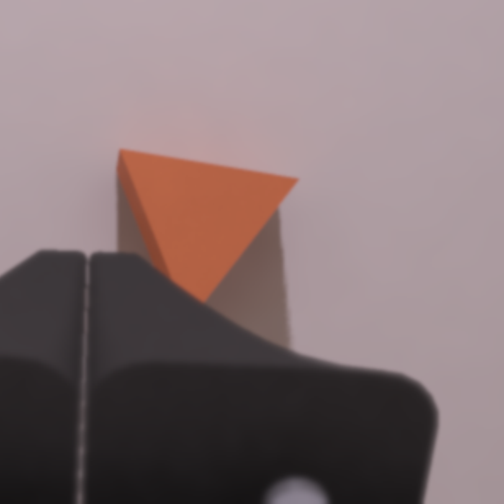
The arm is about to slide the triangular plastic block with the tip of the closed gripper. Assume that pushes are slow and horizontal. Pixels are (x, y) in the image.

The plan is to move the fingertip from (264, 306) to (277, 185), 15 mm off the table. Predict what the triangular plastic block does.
It slides, and turns counterclockwise by about 15° (seen from above).

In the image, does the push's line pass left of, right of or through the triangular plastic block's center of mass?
Right of it

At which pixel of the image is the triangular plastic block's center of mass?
(196, 222)

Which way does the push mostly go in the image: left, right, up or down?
up
